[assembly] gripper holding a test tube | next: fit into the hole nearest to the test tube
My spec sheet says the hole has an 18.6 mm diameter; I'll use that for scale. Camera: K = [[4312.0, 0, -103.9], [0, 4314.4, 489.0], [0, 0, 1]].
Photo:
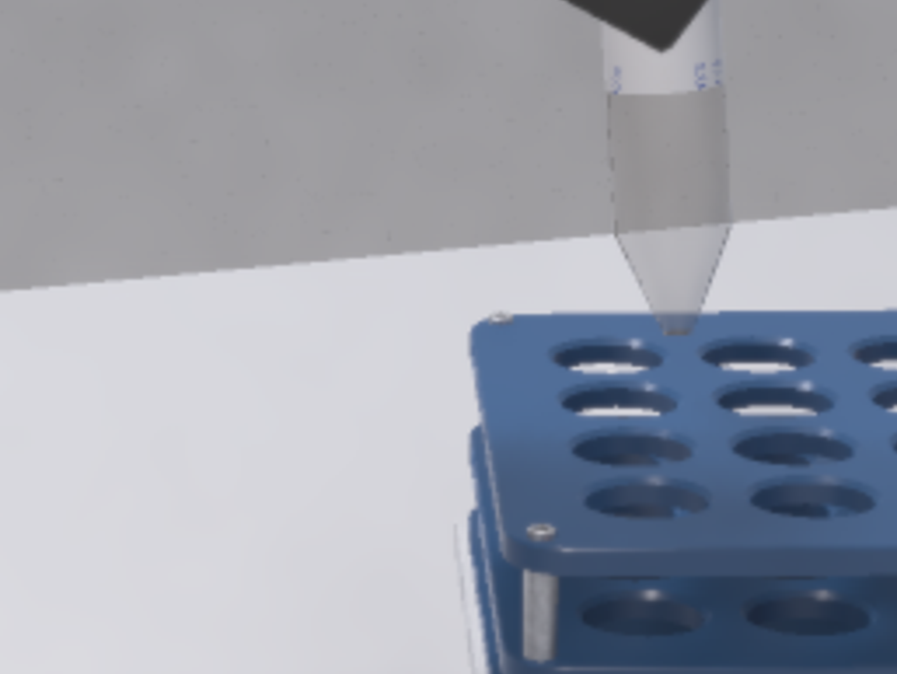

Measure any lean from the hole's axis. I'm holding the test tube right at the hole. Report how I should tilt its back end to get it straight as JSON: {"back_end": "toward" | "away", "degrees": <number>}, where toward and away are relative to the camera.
{"back_end": "toward", "degrees": 4}
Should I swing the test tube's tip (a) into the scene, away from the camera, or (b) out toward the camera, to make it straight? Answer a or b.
a
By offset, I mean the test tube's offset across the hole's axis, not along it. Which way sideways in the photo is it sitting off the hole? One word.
right
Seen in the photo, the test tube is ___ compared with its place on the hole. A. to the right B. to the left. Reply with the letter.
A
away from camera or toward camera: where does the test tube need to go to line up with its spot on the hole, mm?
toward camera, 6 mm
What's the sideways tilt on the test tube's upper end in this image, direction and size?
Left, 4°
